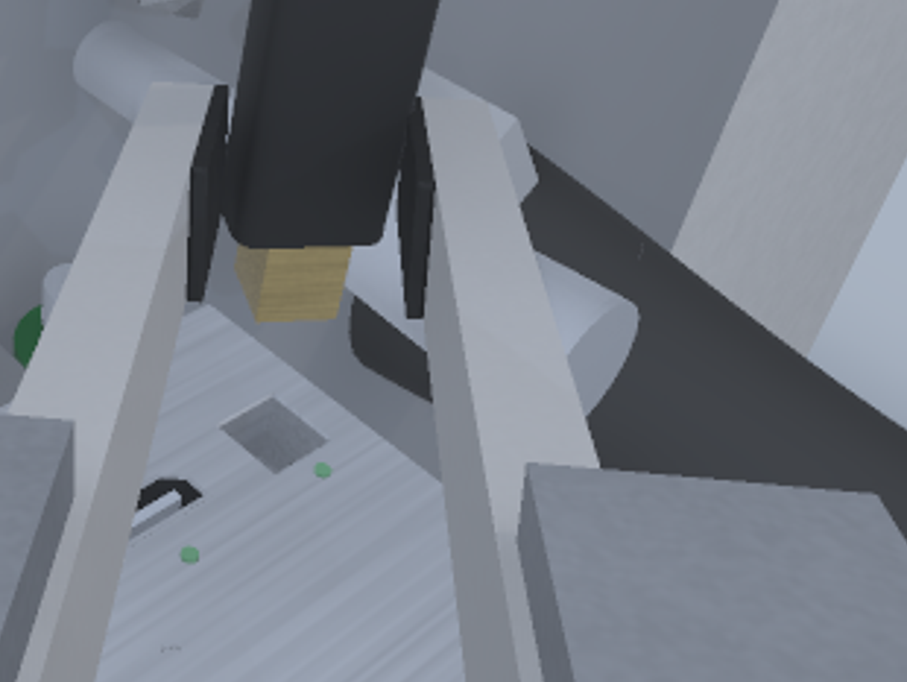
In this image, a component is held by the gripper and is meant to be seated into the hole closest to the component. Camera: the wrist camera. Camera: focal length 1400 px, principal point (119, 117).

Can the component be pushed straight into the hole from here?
Not yet. Turn the component 30 degrees counterclockwise, as seen from its back end. Shift the component 0.0021 m right and 0.0035 m away from the camera. Then push it straight in.
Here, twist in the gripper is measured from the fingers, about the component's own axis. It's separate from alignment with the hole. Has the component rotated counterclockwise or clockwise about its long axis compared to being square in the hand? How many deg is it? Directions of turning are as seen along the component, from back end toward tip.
19 degrees counterclockwise
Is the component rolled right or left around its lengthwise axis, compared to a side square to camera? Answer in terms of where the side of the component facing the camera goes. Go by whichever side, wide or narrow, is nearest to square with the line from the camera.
Right
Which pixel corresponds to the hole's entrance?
(274, 432)
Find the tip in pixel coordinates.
(283, 295)
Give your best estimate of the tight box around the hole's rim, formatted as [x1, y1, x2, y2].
[219, 394, 328, 472]
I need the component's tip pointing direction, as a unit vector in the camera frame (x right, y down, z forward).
[-0.10, 0.85, 0.52]
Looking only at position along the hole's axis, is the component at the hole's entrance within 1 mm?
No
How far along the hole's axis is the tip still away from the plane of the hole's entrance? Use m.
0.0225 m
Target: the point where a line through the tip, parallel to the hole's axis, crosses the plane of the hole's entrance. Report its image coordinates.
(252, 448)
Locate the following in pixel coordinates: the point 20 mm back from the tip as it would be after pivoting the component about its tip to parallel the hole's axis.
(315, 138)
